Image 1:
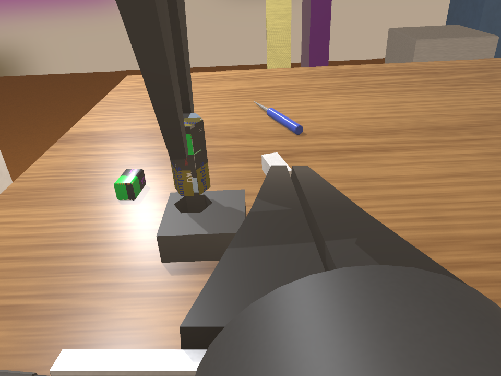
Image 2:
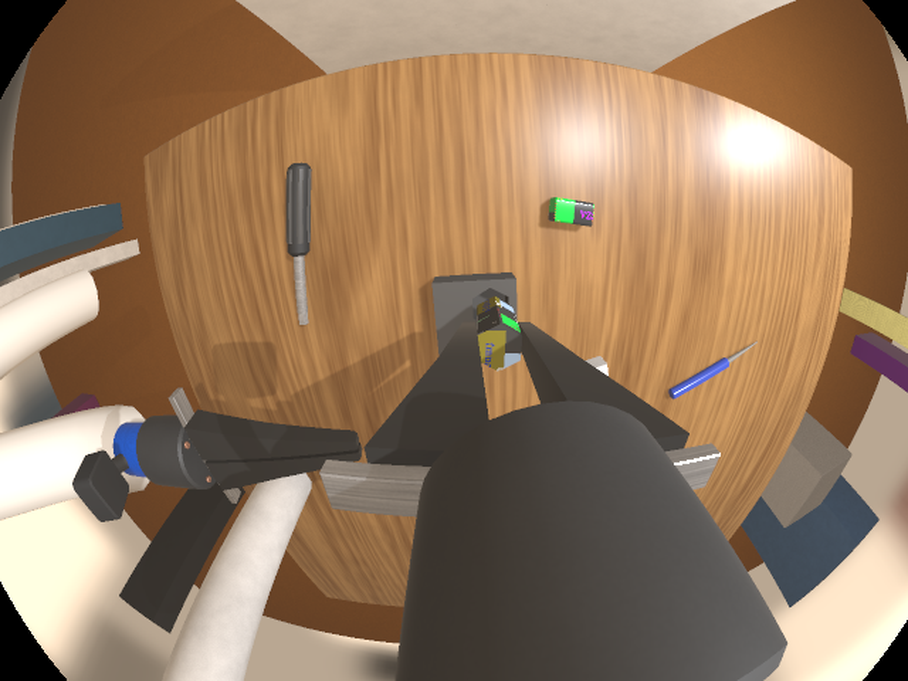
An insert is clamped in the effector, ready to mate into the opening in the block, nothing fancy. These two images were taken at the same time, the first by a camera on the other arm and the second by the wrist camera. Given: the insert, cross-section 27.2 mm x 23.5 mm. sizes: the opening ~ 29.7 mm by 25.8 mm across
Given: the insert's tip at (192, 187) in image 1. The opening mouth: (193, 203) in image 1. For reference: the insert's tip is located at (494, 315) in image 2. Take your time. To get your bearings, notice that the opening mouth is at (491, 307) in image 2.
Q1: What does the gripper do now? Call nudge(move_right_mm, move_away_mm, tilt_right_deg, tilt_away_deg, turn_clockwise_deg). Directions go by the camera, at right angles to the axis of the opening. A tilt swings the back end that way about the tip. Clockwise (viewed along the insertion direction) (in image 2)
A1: nudge(-0.7, -1.3, 2, 0, -4)
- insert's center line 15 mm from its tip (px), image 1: (190, 169)
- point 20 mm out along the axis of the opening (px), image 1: (190, 180)
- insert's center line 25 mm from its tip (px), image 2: (496, 328)
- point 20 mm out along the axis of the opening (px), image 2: (493, 317)
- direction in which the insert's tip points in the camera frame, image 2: [0.03, -0.39, 0.92]
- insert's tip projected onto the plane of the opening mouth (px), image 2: (492, 309)
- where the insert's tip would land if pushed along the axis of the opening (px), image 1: (194, 202)
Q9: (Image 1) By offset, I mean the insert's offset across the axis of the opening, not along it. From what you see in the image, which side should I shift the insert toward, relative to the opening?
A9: The left
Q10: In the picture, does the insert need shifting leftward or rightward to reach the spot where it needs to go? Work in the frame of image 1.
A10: It needs shifting leftward.
